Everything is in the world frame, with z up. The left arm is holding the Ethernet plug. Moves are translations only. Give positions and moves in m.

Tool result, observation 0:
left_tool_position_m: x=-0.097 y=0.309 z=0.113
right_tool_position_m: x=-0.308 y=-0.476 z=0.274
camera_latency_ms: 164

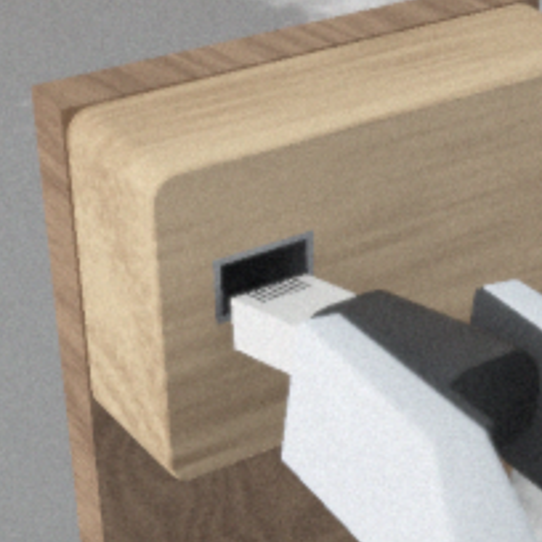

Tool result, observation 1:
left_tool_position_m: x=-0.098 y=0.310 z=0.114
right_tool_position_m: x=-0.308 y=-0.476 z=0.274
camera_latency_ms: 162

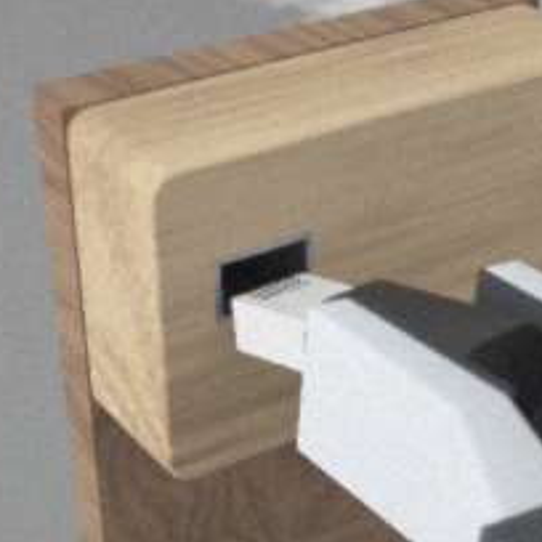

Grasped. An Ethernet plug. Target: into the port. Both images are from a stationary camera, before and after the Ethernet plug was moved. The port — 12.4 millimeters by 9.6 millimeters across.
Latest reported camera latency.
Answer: 162 ms

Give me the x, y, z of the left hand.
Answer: x=-0.098 y=0.310 z=0.114
